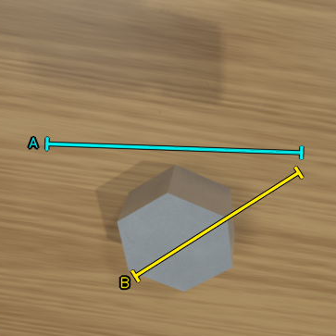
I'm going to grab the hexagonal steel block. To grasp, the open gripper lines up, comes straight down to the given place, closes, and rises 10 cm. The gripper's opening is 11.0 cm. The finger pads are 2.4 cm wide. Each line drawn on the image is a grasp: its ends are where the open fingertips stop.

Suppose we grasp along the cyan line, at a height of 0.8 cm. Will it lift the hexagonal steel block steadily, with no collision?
No.
